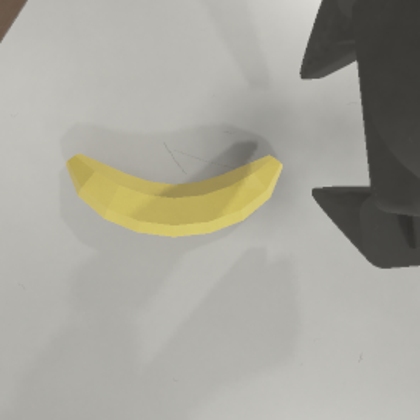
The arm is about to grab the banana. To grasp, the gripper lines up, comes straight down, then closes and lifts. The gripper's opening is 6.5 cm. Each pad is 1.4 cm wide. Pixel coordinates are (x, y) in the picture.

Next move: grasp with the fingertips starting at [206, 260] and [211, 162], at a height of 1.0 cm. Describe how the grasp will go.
It's held firmly, and lifts cleanly.
